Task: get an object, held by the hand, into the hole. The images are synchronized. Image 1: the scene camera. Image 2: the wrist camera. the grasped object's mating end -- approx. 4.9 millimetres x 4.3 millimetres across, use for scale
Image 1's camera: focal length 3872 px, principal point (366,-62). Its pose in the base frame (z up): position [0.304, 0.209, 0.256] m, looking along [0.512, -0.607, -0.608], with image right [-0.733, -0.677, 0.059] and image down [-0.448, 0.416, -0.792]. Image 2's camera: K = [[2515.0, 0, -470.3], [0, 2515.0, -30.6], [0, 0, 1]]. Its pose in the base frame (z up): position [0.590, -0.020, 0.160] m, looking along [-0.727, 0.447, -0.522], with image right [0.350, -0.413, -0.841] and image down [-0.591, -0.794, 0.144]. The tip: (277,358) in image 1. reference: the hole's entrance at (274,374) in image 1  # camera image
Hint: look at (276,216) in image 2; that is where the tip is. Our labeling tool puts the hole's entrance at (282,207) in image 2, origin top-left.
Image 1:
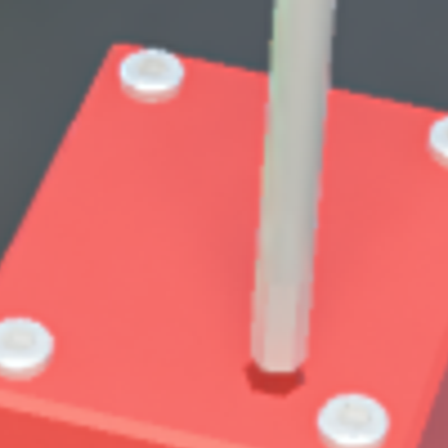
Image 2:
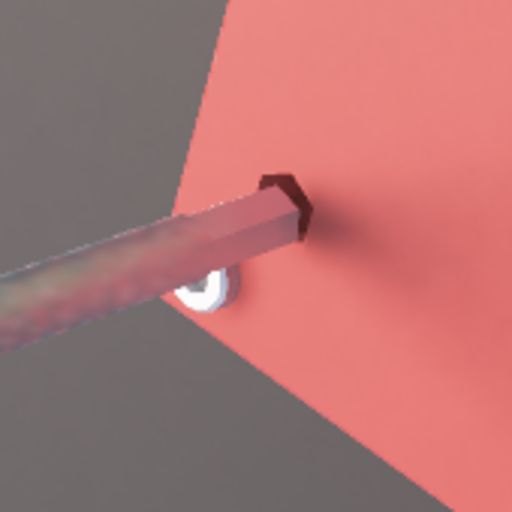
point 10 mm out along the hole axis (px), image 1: (280,290)
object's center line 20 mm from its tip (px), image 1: (291,174)
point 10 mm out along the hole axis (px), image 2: (186,235)
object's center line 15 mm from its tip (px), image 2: (140,265)
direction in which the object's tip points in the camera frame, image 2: [0.80, -0.17, 0.57]
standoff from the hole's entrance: 0.001 m
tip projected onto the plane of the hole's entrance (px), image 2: (289,212)
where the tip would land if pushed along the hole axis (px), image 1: (277,369)
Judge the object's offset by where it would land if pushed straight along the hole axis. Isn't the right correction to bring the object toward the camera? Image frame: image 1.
Yes
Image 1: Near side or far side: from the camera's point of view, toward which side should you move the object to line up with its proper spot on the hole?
Near side
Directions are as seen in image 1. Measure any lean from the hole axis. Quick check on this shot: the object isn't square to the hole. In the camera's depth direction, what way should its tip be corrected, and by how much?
Away from the camera, 4°
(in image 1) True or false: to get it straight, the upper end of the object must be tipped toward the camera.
True
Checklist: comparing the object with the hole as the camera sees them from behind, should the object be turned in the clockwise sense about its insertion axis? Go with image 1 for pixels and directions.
Yes
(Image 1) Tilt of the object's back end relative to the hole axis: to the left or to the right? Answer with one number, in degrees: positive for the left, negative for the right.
-1
